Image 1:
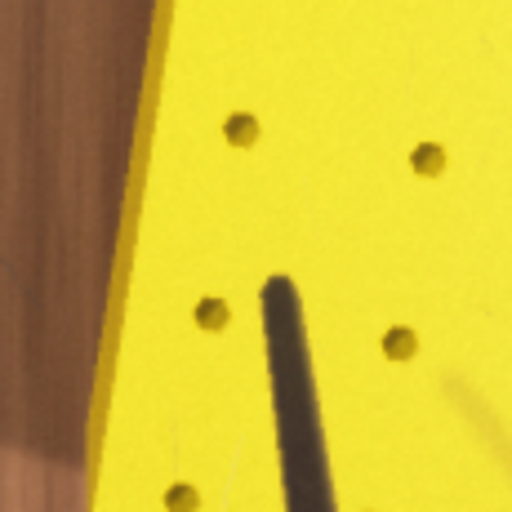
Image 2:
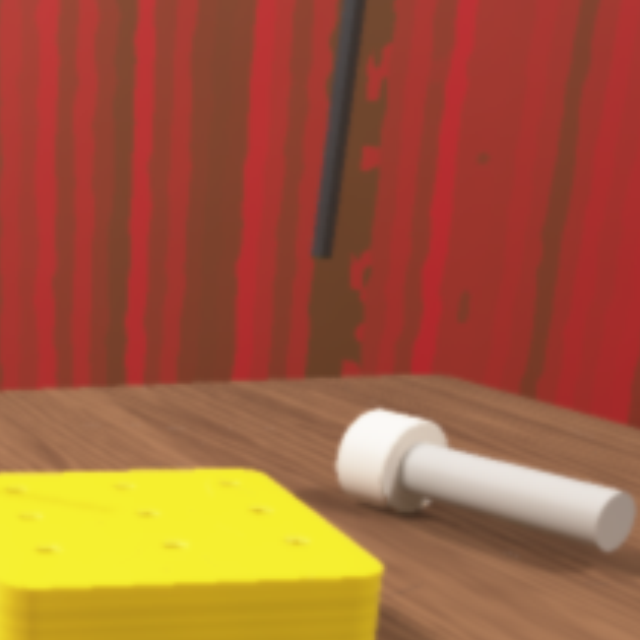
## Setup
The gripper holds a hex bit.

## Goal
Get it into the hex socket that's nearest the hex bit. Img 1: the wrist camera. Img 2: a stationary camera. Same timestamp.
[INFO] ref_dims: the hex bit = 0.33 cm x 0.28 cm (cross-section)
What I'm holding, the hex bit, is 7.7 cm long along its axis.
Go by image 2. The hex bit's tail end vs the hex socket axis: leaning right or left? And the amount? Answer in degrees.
Right, 2.6 deg
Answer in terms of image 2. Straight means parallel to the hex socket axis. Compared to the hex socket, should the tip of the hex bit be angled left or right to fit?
Right.
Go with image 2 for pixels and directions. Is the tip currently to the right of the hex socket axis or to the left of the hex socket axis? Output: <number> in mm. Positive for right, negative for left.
0
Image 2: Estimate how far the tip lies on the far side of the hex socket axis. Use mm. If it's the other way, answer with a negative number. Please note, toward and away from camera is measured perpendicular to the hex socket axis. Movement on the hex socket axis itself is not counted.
1
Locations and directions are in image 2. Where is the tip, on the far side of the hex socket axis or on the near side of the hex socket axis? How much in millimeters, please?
Far side, 1 mm
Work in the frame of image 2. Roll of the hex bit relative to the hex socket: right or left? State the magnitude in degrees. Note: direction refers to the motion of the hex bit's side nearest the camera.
Unclear from this view: probably between 14.0 deg left and 18.0 deg right. A closer look or another angle would help.
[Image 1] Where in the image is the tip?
(279, 292)
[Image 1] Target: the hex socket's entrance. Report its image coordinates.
(240, 131)
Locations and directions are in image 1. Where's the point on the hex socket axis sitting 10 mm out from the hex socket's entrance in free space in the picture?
(249, 163)
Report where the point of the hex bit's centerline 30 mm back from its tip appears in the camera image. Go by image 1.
(305, 467)
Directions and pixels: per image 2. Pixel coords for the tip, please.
(321, 258)
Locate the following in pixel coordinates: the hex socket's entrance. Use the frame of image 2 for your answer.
(296, 541)
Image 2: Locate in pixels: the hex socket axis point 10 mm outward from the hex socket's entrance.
(302, 475)
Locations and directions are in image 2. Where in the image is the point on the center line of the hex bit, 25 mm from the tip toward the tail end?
(347, 57)
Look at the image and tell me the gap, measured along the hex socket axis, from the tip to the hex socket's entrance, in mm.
40 mm
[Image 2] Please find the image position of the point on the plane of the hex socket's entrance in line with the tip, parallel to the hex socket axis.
(296, 540)
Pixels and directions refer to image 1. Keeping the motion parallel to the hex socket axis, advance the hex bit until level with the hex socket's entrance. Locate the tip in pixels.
(237, 135)
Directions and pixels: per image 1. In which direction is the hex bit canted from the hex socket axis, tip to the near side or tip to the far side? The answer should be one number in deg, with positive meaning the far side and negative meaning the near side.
1.3
